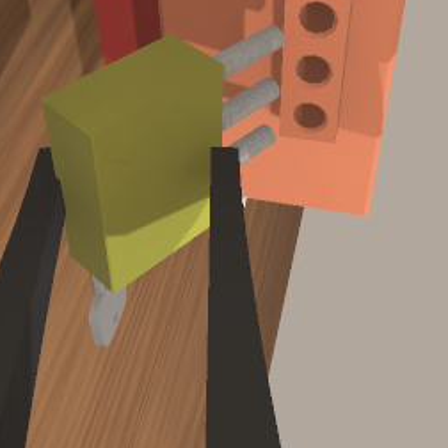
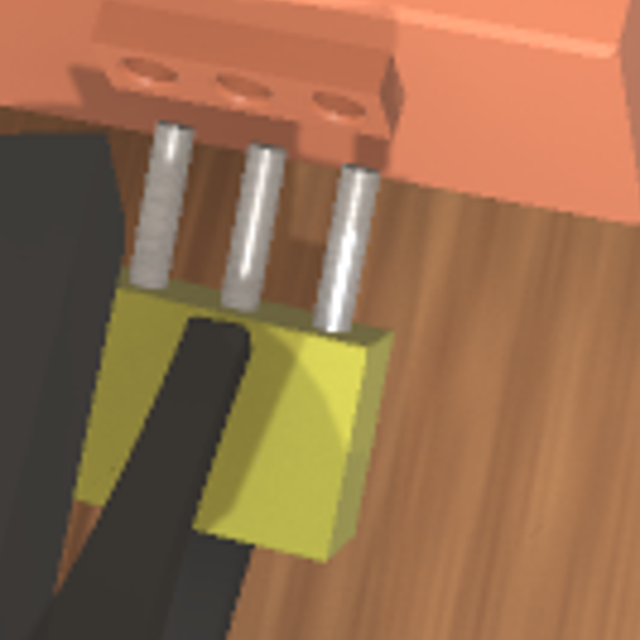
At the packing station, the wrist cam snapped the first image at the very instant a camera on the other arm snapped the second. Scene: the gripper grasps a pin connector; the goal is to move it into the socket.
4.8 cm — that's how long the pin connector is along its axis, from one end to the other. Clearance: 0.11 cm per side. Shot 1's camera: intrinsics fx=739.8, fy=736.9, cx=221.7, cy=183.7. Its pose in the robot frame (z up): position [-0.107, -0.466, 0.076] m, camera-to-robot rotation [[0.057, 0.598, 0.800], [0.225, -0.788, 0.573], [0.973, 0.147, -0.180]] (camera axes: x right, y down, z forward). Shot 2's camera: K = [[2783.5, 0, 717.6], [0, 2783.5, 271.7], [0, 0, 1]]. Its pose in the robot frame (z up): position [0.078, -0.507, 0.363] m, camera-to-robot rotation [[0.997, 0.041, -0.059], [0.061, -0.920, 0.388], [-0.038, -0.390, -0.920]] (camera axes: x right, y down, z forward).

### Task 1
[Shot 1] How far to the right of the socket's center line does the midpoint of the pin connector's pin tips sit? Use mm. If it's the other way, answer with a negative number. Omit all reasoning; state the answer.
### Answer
-7.0
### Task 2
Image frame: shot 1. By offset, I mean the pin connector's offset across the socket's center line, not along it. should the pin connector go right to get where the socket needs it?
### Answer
yes
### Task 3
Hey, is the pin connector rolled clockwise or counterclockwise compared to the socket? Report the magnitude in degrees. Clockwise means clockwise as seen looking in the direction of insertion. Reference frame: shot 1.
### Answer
1° clockwise
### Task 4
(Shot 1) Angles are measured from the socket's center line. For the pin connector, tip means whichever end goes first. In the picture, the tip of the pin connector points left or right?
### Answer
right
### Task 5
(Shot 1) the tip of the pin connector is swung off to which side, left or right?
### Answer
right
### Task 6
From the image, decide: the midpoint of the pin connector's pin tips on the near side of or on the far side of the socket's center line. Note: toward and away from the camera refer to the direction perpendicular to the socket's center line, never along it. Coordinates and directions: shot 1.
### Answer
Far side
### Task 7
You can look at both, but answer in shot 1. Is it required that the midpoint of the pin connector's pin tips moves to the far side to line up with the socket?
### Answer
No
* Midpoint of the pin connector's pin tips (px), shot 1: (271, 88)
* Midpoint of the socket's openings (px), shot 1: (312, 71)
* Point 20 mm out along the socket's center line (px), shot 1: (295, 135)
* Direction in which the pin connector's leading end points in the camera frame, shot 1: [0.71, -0.47, 0.53]
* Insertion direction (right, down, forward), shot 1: [0.23, -0.68, 0.69]
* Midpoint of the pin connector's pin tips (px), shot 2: (268, 147)
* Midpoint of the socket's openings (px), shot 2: (242, 91)
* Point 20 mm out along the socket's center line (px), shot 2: (195, 239)
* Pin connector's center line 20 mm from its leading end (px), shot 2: (239, 303)
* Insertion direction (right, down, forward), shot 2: [0.22, -0.90, 0.37]
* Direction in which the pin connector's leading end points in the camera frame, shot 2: [0.21, -0.96, -0.17]
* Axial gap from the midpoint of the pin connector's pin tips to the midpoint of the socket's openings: 3.4 mm
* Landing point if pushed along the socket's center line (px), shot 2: (276, 122)
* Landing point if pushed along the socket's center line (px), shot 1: (274, 78)
